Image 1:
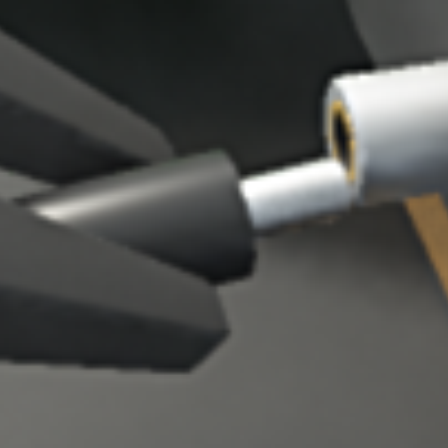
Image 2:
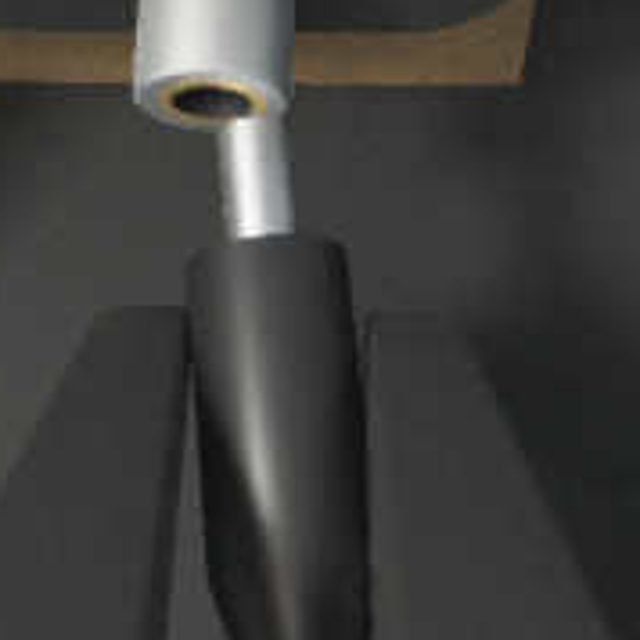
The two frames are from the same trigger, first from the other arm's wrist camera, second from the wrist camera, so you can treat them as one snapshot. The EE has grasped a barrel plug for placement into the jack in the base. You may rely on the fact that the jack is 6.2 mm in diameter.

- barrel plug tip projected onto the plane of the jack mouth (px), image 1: (350,185)
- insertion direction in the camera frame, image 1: [0.97, -0.14, 0.21]
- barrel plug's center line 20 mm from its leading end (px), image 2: (277,386)
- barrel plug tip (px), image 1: (346,186)
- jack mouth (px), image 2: (212,102)
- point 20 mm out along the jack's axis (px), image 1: (125,176)
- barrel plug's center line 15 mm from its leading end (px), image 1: (189,224)
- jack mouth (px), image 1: (342,143)
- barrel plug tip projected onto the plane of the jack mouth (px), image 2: (252,116)
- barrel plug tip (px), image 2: (252,121)
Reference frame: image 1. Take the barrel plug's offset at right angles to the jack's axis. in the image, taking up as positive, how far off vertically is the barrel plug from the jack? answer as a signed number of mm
-3.9 mm
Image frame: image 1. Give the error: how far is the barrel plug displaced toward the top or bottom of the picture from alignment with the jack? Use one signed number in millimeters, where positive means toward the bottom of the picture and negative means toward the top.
+3.9 mm
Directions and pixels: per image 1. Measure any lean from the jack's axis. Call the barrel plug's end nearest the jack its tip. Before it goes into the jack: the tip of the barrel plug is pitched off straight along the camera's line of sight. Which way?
Away from the lens
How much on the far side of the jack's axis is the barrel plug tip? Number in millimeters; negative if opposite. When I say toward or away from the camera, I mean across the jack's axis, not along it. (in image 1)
-0.3
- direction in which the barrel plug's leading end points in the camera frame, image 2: [-0.09, -0.86, 0.49]
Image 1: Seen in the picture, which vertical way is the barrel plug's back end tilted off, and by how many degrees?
Down, 5°
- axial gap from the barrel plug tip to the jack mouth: 0.4 mm
